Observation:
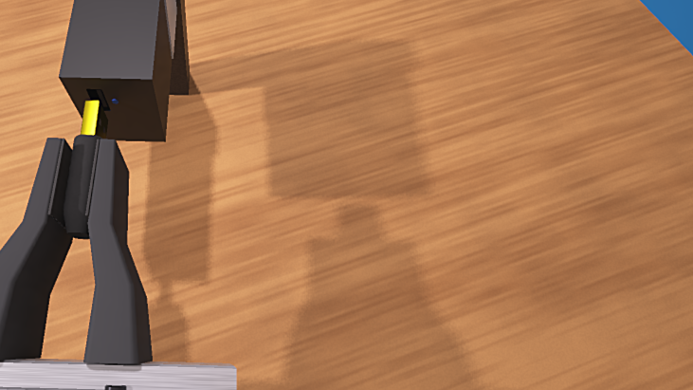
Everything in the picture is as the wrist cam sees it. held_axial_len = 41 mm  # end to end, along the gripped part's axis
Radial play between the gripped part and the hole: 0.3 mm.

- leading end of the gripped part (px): [97, 110]
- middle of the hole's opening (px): [98, 100]
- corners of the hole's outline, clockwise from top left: [85, 88], [101, 89], [111, 111], [96, 110]
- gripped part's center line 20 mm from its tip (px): [89, 167]
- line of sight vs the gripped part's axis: 61°
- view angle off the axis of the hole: 58°
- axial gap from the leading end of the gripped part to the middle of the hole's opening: 3.8 mm
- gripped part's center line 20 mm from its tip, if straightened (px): [88, 167]
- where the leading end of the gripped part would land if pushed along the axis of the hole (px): [98, 100]

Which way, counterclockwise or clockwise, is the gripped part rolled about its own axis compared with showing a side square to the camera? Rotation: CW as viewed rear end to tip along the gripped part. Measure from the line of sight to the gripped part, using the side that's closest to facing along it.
counterclockwise

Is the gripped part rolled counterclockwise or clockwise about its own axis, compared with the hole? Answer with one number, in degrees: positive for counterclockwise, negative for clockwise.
-1

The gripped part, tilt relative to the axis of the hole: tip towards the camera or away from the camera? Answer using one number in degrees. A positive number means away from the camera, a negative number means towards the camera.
-1
